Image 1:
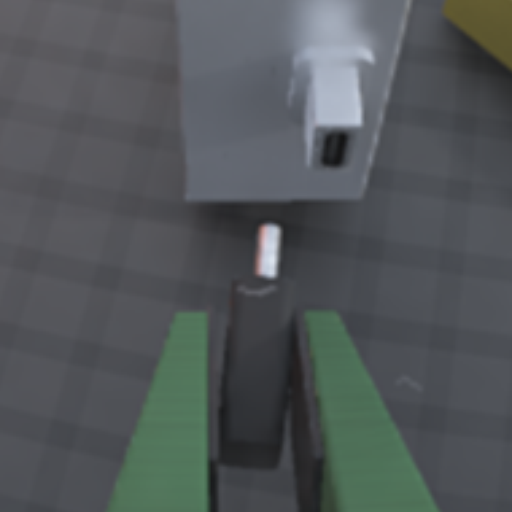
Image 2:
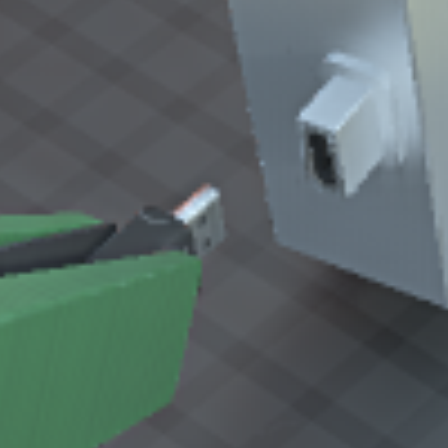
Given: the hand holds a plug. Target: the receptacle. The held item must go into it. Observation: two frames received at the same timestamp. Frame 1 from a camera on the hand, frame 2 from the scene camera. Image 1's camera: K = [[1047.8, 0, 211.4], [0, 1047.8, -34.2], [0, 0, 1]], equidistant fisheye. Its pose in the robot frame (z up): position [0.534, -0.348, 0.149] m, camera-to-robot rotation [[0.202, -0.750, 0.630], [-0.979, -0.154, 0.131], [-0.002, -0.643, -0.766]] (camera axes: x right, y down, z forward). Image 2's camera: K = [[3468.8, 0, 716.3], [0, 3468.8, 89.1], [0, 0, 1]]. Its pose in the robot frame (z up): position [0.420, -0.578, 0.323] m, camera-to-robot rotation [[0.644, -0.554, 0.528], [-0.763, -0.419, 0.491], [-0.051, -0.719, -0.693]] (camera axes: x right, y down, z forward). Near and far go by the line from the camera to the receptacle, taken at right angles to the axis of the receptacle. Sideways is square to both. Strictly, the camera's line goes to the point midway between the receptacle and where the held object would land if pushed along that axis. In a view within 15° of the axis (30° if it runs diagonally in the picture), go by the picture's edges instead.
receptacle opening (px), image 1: (334, 150)
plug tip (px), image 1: (268, 240)
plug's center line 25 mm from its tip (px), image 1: (249, 449)
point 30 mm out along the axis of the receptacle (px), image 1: (349, 394)
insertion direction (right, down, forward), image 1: [0.00, -0.77, 0.64]
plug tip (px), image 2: (215, 211)
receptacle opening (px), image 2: (321, 159)
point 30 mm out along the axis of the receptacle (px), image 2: (172, 332)
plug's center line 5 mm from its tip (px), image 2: (186, 236)
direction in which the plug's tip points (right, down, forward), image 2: [0.57, -0.56, 0.60]
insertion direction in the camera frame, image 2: [0.48, -0.63, 0.61]
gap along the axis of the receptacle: 10.7 mm
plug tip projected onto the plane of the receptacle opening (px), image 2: (267, 151)
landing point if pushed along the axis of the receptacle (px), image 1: (266, 160)
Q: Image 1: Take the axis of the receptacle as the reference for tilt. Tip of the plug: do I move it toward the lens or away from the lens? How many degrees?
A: Toward the lens, 3°
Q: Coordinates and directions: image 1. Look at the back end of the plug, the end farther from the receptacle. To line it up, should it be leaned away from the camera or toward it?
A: Away
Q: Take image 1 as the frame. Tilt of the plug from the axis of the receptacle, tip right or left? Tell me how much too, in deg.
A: right, 6°
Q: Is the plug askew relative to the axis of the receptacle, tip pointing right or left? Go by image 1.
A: right
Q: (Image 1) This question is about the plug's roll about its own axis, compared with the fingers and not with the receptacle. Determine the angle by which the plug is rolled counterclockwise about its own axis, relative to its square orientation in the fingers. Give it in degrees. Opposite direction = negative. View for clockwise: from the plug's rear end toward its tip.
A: 0
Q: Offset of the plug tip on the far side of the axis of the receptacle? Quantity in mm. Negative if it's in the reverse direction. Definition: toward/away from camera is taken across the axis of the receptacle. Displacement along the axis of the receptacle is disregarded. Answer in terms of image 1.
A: 1.5
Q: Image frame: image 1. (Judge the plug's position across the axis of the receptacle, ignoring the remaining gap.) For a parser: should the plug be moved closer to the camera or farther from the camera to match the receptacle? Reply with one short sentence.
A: It should be moved closer to the camera.
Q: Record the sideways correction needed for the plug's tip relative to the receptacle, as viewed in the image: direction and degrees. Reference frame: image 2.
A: Left, 6°
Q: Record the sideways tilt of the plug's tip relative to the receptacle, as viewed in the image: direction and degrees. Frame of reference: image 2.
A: Right, 6°
